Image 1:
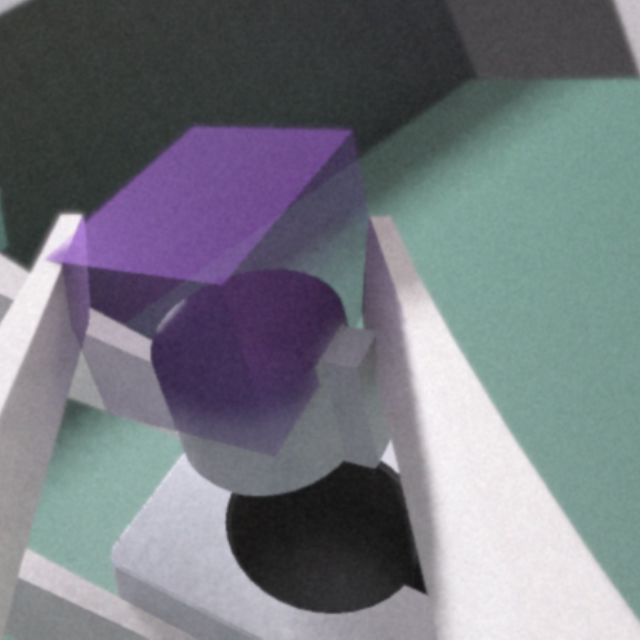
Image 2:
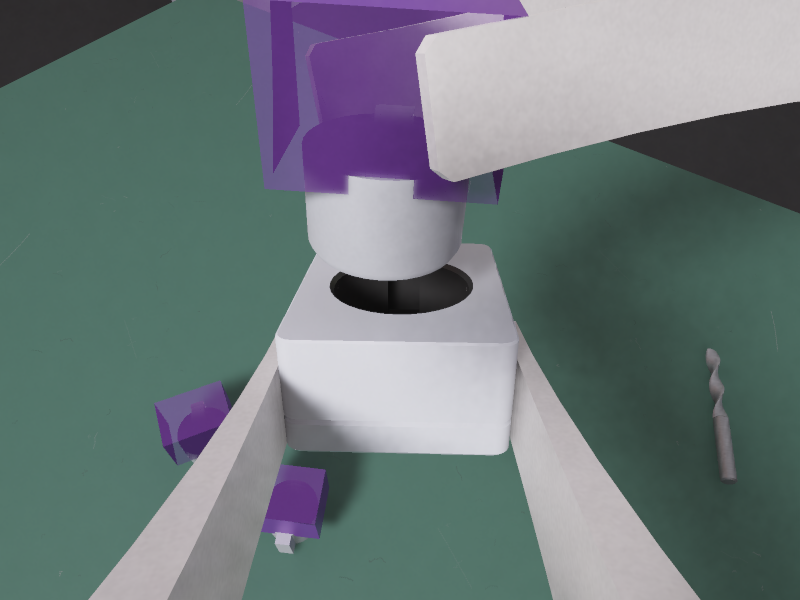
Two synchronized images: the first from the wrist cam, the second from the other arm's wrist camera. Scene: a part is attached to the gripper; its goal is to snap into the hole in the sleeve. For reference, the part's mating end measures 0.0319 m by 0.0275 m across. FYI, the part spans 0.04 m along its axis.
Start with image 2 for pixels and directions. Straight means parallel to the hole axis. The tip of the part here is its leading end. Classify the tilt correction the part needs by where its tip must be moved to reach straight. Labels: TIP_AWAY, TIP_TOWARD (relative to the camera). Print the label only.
TIP_TOWARD
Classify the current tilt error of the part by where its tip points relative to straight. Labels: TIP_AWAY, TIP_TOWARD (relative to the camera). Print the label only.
TIP_AWAY
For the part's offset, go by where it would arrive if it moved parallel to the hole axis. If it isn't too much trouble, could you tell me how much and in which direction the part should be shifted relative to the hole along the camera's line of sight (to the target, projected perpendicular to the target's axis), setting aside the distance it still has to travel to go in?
9.4 mm away from the camera
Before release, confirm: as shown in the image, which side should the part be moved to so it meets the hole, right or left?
Right
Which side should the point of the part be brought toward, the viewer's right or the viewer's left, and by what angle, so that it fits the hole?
The viewer's right, 3°
